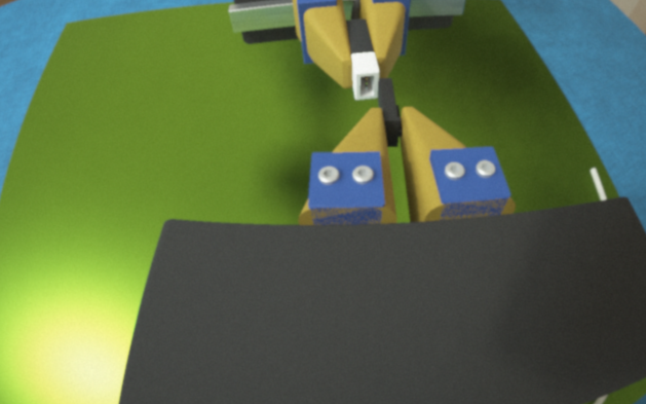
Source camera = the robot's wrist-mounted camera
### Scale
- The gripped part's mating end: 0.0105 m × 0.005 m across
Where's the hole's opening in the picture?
(367, 86)
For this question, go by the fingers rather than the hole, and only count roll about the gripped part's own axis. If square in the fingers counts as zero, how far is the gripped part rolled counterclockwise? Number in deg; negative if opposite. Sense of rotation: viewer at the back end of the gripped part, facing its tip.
0
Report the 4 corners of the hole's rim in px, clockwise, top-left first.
(360, 76), (374, 75), (373, 95), (360, 96)
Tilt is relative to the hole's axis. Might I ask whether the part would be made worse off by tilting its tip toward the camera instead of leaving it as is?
No
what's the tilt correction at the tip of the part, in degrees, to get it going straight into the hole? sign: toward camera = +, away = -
+10°
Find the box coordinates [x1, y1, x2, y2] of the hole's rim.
[360, 75, 374, 96]
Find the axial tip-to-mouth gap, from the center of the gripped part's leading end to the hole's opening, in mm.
1.3
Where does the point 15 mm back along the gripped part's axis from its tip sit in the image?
(388, 114)
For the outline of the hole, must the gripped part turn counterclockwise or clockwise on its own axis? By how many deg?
0°
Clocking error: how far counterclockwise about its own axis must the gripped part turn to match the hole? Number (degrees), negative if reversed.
0
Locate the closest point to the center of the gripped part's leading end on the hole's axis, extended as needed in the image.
(367, 88)
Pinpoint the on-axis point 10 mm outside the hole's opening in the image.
(371, 105)
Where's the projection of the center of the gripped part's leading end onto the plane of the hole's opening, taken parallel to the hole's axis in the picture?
(384, 86)
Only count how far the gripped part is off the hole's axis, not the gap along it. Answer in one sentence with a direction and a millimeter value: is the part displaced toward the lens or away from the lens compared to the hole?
It is displaced 2.2 mm away from the lens.
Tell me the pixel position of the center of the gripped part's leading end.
(384, 88)
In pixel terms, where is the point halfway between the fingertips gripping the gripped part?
(391, 123)
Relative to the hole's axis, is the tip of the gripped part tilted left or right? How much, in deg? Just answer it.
4° right
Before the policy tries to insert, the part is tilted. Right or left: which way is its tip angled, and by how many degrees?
Right, 4 degrees
